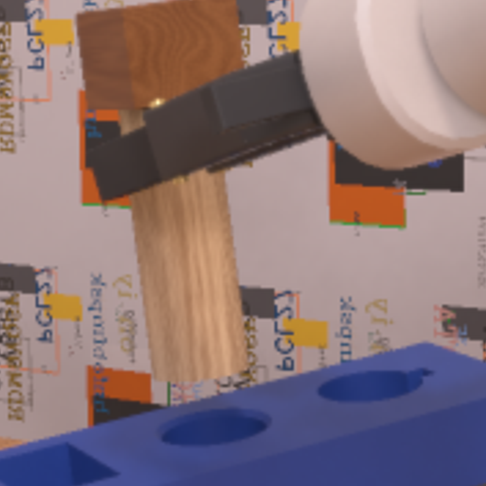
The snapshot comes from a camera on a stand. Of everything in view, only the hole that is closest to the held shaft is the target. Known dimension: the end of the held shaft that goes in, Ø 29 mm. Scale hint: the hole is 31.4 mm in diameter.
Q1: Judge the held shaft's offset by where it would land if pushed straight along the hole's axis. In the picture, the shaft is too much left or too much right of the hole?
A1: Too much left
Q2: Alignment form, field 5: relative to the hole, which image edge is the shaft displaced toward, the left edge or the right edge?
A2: Left edge
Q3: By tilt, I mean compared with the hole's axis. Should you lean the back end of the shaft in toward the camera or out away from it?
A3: toward
